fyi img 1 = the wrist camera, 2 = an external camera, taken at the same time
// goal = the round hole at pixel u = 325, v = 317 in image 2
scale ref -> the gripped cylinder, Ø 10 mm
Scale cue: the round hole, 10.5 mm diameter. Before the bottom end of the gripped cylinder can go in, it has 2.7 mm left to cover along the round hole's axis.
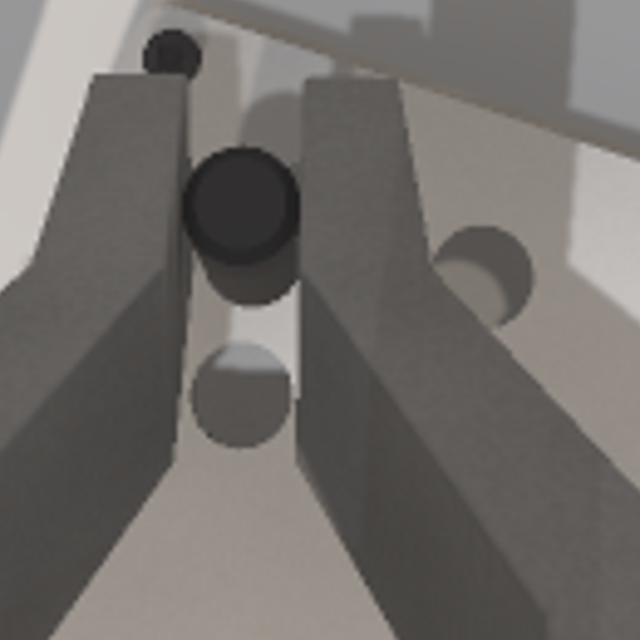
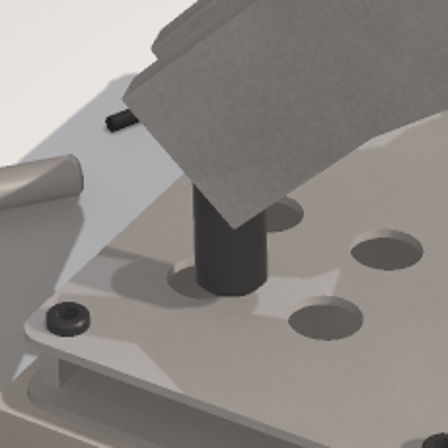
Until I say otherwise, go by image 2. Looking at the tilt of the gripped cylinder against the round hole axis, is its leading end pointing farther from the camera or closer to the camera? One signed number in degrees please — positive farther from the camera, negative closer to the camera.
-9
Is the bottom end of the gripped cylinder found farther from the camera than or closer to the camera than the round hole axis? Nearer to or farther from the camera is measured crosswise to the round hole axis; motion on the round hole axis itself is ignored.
Farther
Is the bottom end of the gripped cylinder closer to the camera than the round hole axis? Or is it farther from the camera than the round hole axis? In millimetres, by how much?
3.2 mm farther
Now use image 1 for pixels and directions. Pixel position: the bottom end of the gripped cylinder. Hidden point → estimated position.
(253,259)
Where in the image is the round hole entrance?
(241,395)
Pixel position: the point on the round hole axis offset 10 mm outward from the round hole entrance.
(222,394)
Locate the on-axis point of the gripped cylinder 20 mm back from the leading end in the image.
(246,229)
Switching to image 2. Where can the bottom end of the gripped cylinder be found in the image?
(231,285)
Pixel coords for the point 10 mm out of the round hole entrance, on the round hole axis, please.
(328,257)
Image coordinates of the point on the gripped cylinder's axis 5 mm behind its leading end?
(230,252)
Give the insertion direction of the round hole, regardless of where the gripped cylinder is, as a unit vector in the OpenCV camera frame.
[0.03, 0.82, 0.57]
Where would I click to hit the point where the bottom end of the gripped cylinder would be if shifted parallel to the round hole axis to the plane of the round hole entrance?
(231,301)
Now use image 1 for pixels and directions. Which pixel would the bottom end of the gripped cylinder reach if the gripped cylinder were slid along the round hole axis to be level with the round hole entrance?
(258,261)
